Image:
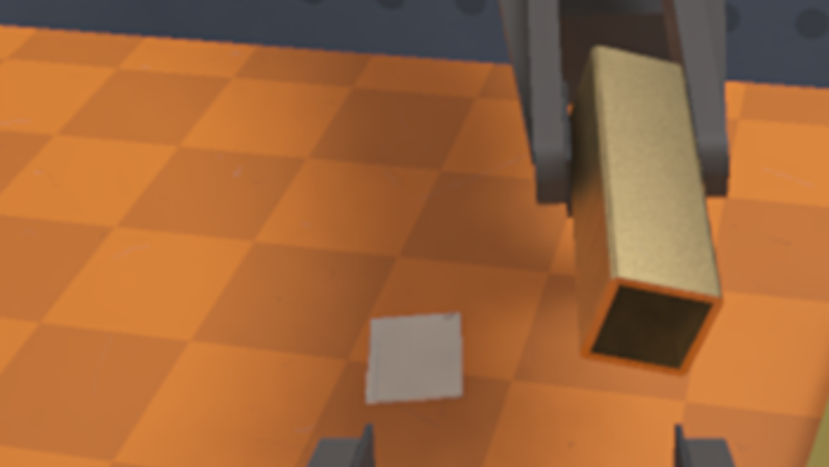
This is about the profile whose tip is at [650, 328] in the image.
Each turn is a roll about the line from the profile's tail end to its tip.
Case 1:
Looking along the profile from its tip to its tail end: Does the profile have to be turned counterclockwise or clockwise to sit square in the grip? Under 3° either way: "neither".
counterclockwise

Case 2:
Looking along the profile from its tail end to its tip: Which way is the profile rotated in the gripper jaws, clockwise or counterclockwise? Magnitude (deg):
counterclockwise, 18°

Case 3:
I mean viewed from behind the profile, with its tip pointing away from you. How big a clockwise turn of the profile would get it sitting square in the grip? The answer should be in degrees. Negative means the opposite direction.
18
